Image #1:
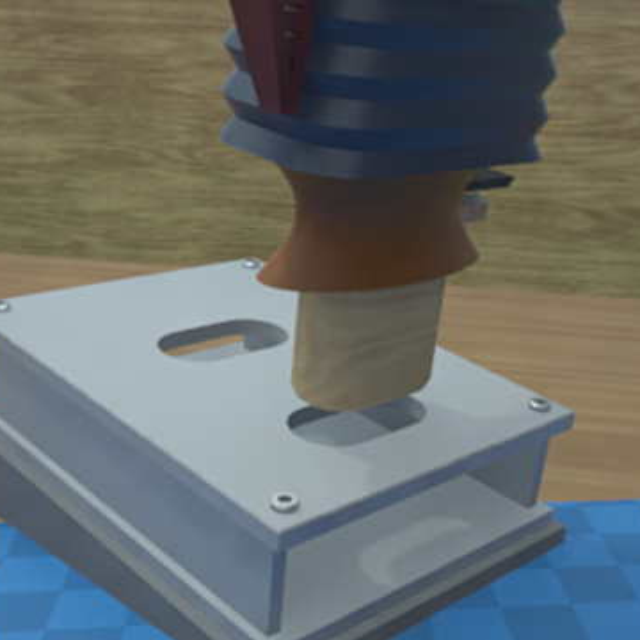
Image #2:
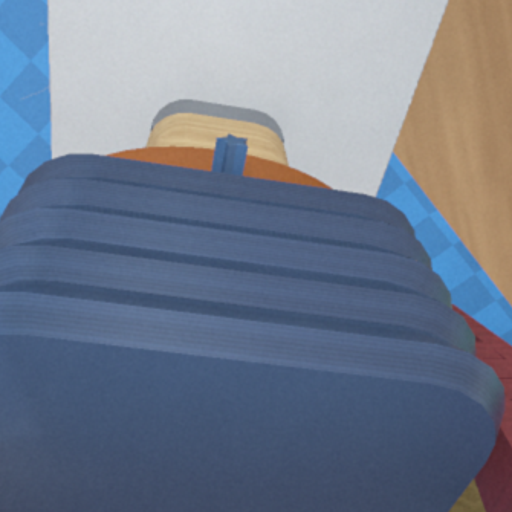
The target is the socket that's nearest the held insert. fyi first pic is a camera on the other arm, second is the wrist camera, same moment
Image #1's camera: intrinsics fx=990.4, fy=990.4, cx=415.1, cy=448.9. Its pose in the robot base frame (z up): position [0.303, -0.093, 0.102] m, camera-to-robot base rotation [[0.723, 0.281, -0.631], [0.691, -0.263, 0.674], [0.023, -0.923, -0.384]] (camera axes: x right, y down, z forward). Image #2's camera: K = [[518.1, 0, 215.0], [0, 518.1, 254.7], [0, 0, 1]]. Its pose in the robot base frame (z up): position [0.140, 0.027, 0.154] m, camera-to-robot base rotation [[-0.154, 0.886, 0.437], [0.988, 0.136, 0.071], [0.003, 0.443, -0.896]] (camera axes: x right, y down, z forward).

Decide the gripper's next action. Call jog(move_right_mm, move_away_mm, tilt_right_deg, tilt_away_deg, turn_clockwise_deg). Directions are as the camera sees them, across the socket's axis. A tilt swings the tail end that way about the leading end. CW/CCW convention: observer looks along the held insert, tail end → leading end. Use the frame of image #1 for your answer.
jog(0.0, 0.0, 0, 0, 0)

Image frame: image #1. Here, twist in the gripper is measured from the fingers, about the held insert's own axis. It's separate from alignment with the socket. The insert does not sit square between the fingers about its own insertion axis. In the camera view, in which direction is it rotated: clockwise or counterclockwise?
Clockwise

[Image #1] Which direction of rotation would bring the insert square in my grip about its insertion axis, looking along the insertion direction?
Counterclockwise
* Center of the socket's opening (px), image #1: (358, 415)
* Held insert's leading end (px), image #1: (362, 384)
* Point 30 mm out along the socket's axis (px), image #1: (374, 270)
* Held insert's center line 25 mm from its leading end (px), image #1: (376, 260)
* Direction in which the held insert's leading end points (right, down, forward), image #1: [-0.13, 0.87, 0.47]
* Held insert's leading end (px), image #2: (216, 152)
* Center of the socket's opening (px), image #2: (217, 140)
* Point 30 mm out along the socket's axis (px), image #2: (214, 202)
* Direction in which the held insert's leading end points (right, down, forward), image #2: [0.01, -0.57, 0.82]
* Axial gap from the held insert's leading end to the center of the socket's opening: 6.8 mm
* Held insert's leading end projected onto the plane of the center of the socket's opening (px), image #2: (217, 140)
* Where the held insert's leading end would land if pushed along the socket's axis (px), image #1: (358, 416)
